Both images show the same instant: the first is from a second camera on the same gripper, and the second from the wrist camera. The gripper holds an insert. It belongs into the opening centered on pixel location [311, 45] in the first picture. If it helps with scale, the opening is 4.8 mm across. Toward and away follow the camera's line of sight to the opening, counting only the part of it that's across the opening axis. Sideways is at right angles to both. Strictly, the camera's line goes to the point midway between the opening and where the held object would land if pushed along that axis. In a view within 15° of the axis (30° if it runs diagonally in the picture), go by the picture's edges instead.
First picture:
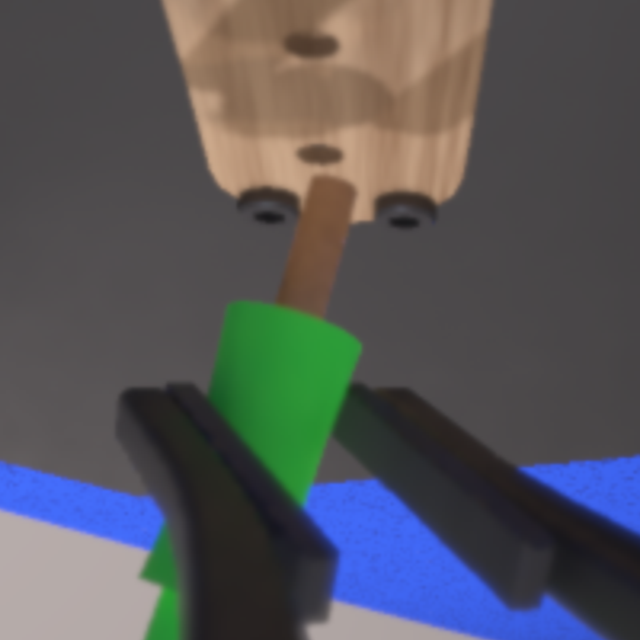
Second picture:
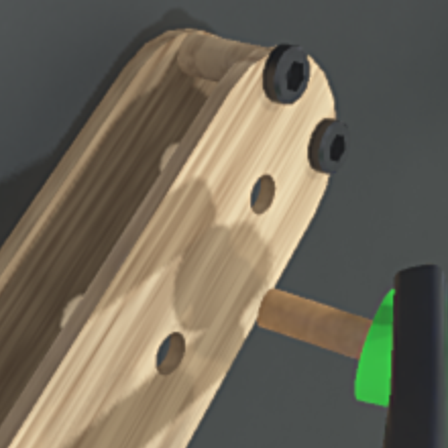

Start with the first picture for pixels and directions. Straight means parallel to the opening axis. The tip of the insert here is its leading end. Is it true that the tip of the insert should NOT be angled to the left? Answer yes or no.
no

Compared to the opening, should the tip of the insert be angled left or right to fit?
Left.

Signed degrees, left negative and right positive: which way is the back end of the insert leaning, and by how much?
-13°

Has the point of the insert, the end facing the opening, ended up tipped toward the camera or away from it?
Toward the camera

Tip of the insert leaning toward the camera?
Yes

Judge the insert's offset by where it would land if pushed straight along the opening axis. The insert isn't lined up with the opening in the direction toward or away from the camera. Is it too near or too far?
Too far

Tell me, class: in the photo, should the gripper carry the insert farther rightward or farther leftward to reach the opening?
It should carry it farther leftward.

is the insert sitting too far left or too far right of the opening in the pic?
too far right
